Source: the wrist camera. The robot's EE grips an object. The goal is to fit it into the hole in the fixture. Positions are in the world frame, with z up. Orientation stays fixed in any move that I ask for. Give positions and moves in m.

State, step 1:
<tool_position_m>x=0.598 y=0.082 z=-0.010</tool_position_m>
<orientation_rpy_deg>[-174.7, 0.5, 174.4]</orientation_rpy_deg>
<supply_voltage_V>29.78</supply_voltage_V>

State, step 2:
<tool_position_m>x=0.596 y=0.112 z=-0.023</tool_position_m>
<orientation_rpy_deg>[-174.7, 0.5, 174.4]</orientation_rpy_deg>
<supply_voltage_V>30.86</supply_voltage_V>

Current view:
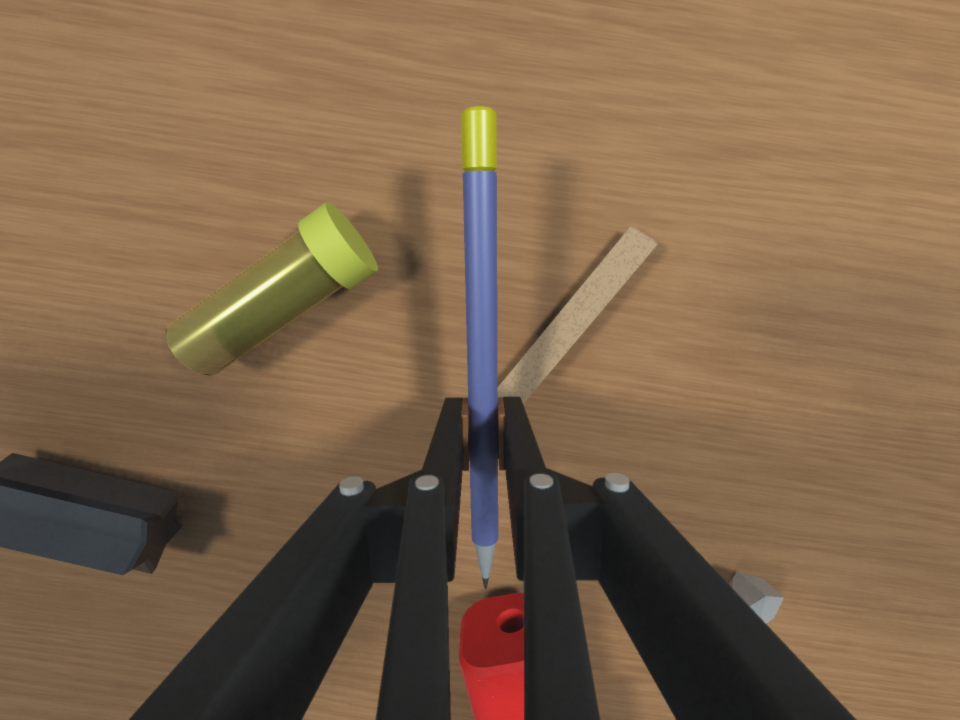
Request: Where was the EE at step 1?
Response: x=0.598 y=0.082 z=-0.010

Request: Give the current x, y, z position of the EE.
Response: x=0.596 y=0.112 z=-0.023

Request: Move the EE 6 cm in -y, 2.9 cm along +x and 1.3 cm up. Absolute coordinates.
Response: x=0.625 y=0.052 z=-0.010
